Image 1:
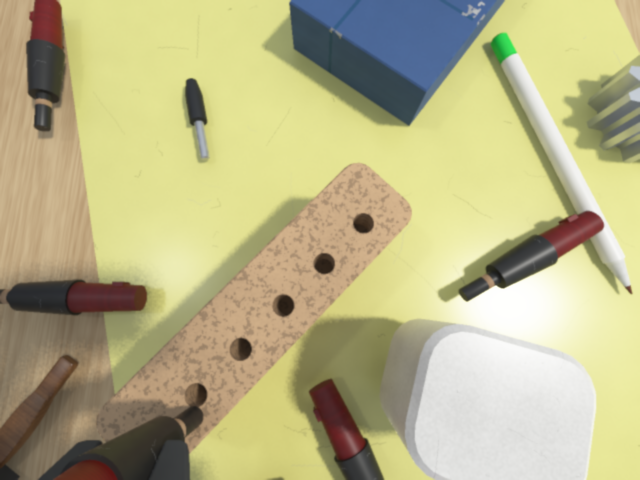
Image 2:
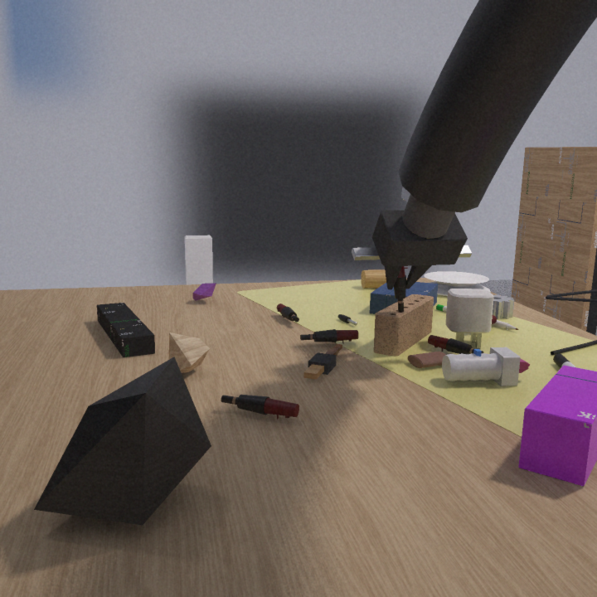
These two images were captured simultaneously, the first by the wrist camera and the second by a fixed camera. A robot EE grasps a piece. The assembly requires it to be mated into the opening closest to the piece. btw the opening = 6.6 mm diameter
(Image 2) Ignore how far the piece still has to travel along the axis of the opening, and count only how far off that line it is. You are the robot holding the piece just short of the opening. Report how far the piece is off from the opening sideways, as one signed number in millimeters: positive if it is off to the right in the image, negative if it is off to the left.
+2.3 mm
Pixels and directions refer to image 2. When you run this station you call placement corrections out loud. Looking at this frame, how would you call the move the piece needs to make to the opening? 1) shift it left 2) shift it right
1
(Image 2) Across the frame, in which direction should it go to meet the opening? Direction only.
left
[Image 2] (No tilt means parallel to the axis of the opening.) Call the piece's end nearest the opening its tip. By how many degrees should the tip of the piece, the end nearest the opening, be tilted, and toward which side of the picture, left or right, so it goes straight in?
5.8° to the left
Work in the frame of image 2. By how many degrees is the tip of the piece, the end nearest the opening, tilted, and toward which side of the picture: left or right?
5.8° to the right
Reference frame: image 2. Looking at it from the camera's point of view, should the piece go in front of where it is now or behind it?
behind
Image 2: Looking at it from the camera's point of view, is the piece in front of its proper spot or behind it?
front
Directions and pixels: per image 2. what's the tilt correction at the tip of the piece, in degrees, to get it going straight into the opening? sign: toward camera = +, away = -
+6.1°
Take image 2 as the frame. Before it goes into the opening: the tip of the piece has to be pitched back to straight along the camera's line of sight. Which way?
Toward the lens
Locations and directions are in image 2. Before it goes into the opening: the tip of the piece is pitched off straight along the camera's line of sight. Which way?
Away from the lens
